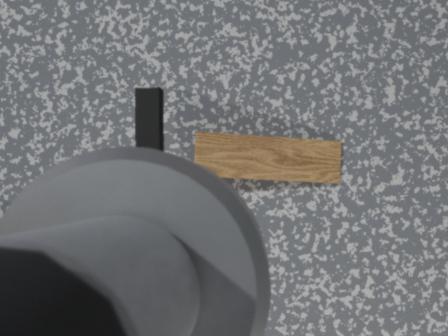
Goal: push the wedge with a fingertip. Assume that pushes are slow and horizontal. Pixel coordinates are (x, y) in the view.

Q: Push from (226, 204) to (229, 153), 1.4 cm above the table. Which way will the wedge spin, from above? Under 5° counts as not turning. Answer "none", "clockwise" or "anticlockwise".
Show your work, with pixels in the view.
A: In the view, it goes mostly up.
The center of mass is at (250, 157).
The push's line passes left of the center of mass.
Pushing up, left of the center of mass, turns it clockwise.
Answer: clockwise
